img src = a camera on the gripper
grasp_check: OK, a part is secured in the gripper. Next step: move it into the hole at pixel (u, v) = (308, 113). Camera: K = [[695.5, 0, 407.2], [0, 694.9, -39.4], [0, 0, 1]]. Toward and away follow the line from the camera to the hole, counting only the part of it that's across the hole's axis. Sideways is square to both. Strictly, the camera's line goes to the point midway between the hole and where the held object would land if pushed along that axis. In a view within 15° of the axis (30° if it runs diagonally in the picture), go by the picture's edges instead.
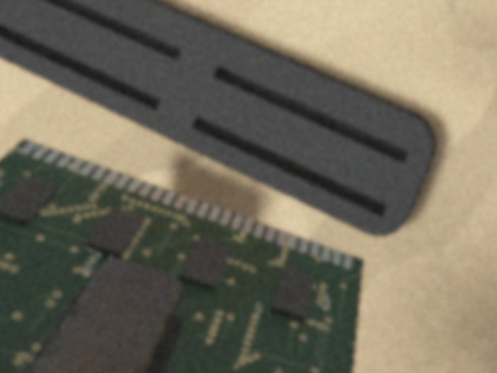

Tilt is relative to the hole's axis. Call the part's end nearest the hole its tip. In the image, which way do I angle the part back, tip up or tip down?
Tip down

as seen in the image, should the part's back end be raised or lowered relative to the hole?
it should be raised.

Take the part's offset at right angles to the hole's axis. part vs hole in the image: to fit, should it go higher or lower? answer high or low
high

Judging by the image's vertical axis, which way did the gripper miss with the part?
Down

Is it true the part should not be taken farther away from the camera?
No
